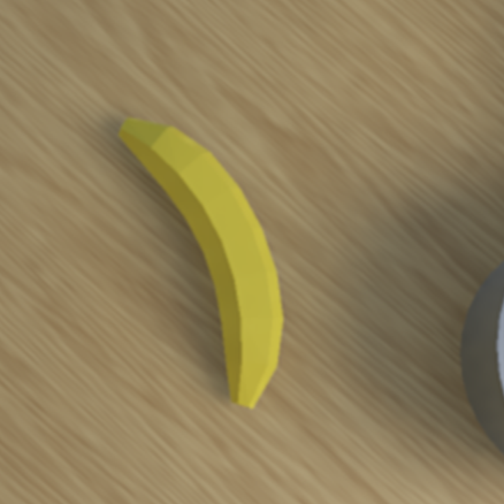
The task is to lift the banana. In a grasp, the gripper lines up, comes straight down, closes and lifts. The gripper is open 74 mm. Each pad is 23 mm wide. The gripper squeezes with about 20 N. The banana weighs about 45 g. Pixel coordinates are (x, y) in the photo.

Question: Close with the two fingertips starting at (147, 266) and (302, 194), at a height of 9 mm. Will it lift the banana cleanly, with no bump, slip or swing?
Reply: Yes.
